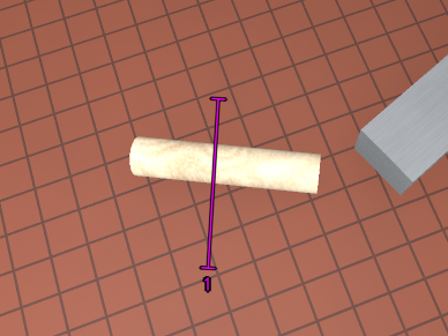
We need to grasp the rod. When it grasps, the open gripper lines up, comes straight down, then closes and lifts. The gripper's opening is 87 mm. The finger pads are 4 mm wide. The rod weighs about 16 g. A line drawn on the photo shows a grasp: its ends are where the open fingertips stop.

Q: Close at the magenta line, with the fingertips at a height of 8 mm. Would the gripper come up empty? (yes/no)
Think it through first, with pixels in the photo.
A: Open fingertips: (208, 268) and (218, 99)
Way in: clear.
The fingers overlap it by 12 mm from their tips.
Width at the pads: 19 mm
Once gripped, the pads press on it head-on.
Weight: about 16 g
Center of mass: (227, 165), 7 mm horizontally from the middle of where it's gripped
The pads can hold that.
Answer: no
